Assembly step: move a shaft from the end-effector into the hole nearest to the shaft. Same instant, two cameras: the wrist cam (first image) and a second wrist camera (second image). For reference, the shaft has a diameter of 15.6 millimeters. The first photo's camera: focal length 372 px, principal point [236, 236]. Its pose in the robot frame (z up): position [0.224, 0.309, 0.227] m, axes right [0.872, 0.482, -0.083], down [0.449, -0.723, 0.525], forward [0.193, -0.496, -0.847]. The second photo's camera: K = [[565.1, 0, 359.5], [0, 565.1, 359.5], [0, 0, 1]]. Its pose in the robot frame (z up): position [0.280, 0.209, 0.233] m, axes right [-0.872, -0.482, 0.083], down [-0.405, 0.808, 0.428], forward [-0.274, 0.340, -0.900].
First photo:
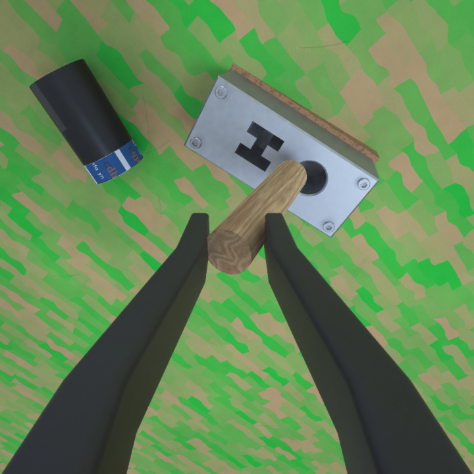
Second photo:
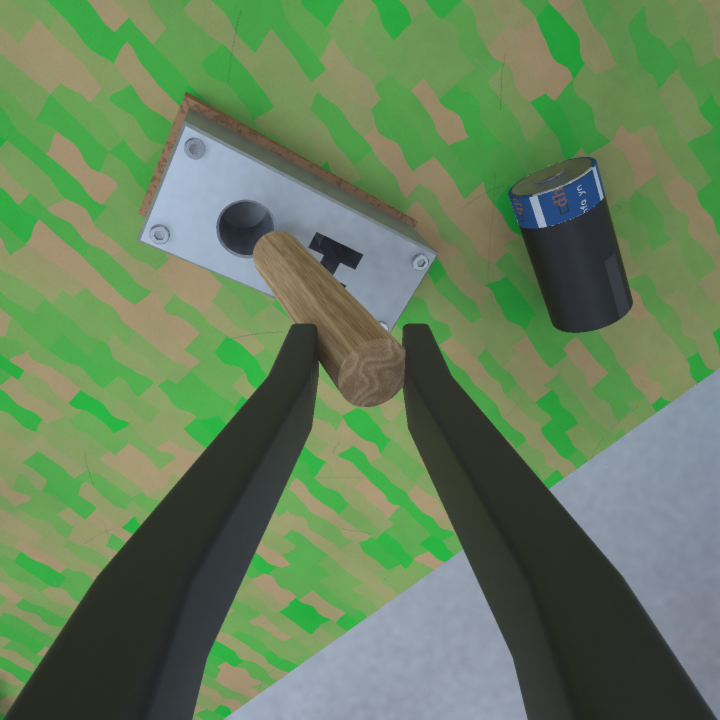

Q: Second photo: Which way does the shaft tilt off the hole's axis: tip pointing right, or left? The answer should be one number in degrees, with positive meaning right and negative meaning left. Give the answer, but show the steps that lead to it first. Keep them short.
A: Tip at [277, 255]
50 mm back along its center line: [329, 319]
If it were straight, that would be at [296, 324]
The difference has a component of 33.4 px right
At about 4.21 px/mm, that's 33.4 / 4.21 = 7.9 mm
Its rear end leans asin(7.9 / 50) = 9° that way, so its tip points left
Answer: -9
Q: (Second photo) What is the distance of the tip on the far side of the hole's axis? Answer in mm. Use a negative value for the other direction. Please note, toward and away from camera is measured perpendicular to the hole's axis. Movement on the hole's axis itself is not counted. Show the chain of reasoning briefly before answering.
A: The second photo: tip at [277, 255], hole at [246, 229]
The first photo: tip at [290, 176], hole at [308, 178]
Let g be the gap along the axis, d the offset away from the second photo's camera, and s the offset to the right in the second photo
s ≈ 7.7 mm
In the second photo it looks 8.8 mm out along the axis: 0.28 g + 0.96 d - 0.07 s = 8.8
In the first photo it looks -0.2 mm out along the axis: 0.31 g - 0.93 d + 0.17 s = -0.2
Solving: g = 13.0 mm, d = 5.9 mm
Answer: 5.9
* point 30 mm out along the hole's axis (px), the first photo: [305, 200]
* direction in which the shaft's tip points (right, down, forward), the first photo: [0.37, -0.44, 0.82]
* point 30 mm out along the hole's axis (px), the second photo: [251, 260]
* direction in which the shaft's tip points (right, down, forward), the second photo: [-0.37, -0.45, 0.81]
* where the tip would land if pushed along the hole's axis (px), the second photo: [274, 242]
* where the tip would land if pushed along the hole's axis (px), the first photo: [292, 168]
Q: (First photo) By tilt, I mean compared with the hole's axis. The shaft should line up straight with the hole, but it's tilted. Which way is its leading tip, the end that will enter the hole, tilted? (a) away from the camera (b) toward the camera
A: b
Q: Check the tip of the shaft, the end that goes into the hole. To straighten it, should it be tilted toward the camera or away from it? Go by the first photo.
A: Away from it
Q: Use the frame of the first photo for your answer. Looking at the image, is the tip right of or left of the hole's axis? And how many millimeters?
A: 8.9 mm left
